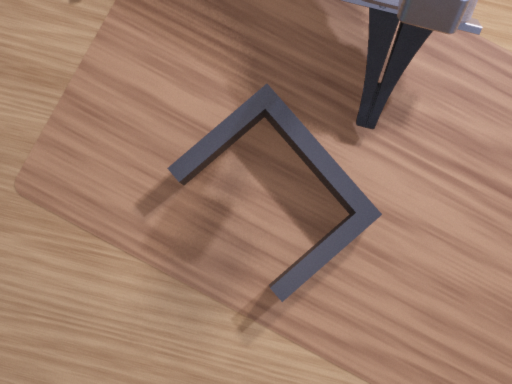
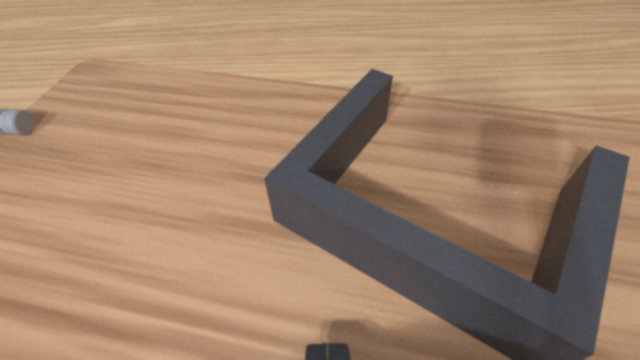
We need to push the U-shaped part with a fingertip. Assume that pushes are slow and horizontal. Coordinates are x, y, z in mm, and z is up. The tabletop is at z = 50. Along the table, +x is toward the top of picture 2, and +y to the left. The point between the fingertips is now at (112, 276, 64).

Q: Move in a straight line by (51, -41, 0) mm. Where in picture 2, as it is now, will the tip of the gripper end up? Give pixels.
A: (413, 230)

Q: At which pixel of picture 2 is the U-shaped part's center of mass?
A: (427, 211)

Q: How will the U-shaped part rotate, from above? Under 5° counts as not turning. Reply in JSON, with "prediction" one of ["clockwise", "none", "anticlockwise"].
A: {"prediction": "none"}
